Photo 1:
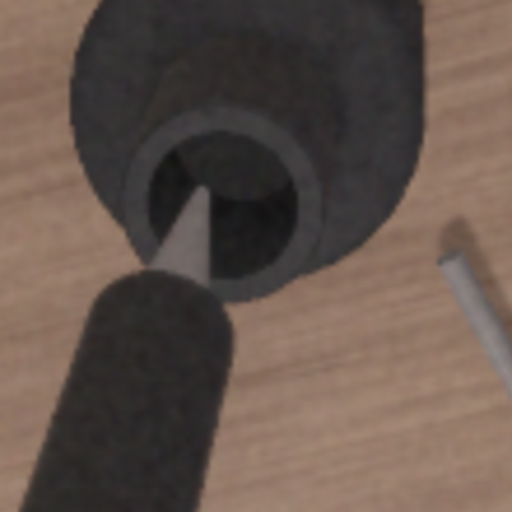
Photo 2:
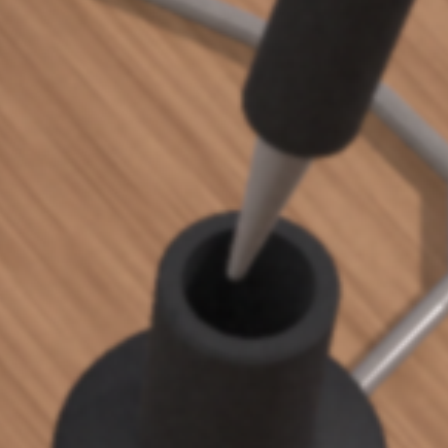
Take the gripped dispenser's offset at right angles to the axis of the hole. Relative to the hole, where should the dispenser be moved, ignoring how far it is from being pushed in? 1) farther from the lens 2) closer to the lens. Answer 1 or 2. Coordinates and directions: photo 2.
1
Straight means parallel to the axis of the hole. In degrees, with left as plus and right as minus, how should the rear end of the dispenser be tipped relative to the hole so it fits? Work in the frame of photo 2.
+8°
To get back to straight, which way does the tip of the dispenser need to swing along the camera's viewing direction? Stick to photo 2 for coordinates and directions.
Away from the camera
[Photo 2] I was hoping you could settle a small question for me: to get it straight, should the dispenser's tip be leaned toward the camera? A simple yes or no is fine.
No
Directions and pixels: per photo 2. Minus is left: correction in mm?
1.1 mm
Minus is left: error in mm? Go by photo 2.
-1.1 mm
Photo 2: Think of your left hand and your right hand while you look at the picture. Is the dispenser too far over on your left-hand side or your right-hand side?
It's too far over on the left-hand side.
